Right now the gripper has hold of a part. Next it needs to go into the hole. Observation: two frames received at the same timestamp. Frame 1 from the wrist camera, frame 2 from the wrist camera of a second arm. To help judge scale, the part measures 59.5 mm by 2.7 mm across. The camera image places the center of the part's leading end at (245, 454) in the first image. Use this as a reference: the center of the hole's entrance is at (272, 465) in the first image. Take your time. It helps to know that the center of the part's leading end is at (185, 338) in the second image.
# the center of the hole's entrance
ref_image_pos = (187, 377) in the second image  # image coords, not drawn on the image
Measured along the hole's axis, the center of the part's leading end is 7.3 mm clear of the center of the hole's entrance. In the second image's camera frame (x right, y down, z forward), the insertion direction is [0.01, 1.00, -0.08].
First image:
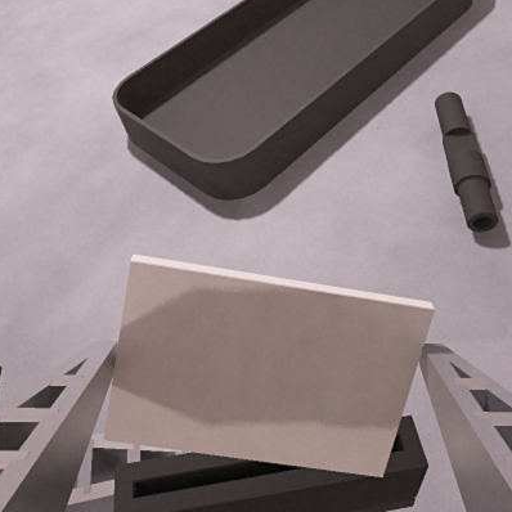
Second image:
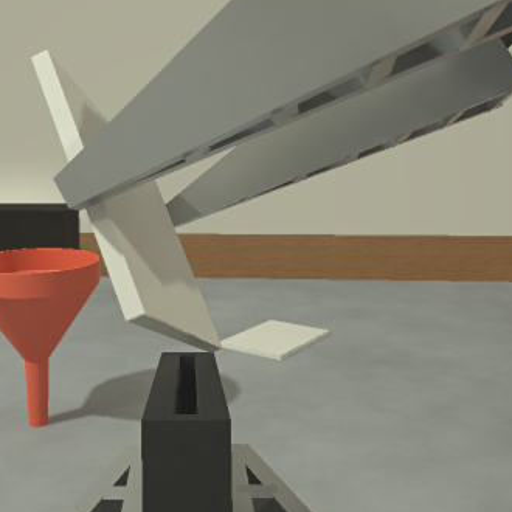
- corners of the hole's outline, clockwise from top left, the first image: (134, 482), (400, 435), (404, 449), (133, 497)
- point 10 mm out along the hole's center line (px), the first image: (272, 445)
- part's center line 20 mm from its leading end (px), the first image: (264, 376)
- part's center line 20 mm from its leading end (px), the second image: (144, 231)
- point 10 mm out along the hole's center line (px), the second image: (186, 318)
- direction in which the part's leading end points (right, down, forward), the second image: [0.36, 0.87, -0.32]
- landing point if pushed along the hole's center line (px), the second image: (186, 382)
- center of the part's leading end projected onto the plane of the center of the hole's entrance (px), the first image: (246, 469)
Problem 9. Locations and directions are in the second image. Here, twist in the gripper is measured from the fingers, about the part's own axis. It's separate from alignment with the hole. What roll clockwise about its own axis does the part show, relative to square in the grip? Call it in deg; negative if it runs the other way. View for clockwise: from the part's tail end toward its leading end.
-2
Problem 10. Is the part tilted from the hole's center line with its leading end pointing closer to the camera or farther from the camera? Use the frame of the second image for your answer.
closer
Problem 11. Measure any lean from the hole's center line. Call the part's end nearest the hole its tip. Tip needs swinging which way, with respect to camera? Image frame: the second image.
Away from the camera.
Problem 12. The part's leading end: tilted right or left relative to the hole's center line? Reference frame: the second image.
right
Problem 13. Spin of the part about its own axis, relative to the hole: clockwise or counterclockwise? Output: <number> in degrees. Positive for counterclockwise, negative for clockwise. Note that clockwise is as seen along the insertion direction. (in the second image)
-10
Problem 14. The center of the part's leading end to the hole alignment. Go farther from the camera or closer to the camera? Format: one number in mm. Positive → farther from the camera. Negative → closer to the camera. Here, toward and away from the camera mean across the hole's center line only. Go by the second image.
5.7
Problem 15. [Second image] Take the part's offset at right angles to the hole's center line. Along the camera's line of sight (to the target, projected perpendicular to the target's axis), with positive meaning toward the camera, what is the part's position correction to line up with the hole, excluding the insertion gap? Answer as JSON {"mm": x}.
{"mm": -5.7}
